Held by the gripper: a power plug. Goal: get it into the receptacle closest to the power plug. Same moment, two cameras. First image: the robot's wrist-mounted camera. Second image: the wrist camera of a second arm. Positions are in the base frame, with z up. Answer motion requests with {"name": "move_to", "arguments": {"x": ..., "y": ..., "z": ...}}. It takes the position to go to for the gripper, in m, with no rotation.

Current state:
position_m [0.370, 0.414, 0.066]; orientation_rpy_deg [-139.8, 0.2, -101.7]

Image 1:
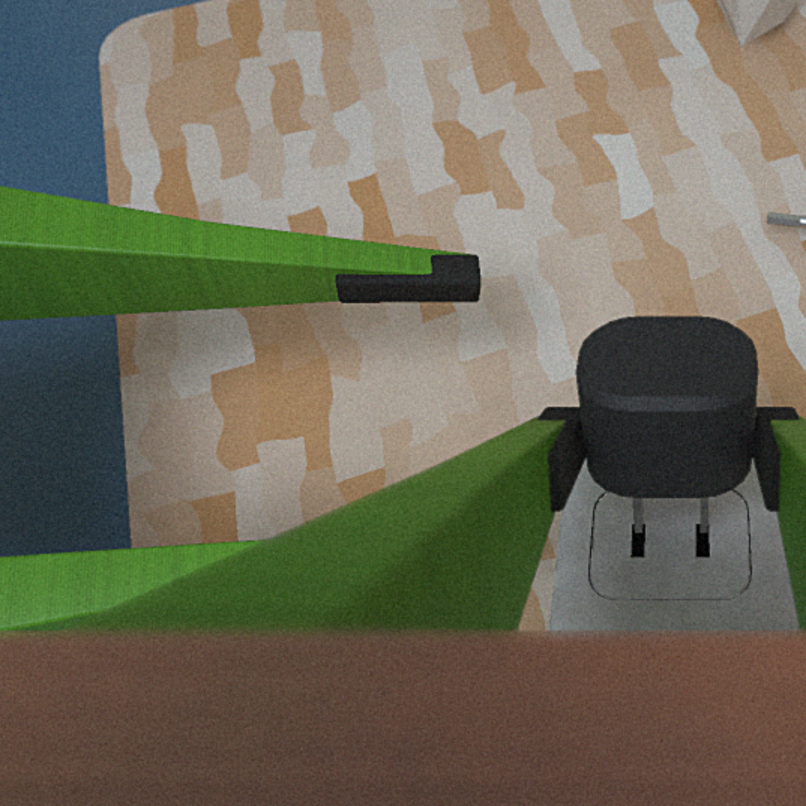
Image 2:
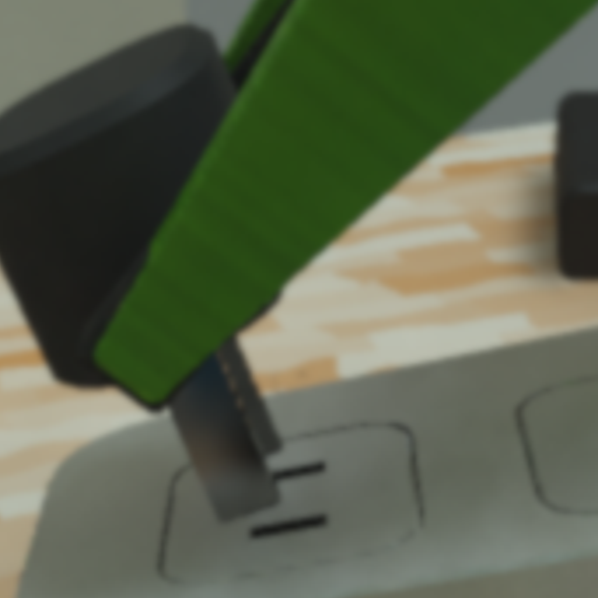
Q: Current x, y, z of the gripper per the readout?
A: [0.370, 0.414, 0.066]
